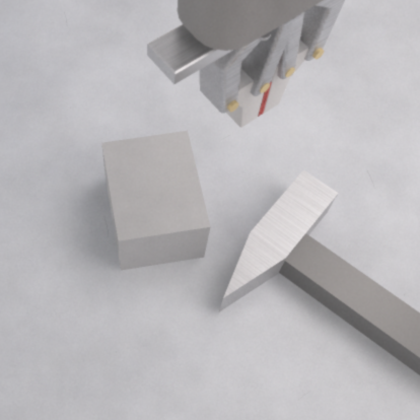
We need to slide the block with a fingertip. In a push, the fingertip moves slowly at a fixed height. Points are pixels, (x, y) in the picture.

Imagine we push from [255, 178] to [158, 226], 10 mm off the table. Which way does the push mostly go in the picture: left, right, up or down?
left

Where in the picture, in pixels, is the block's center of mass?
[153, 201]

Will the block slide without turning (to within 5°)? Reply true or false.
false
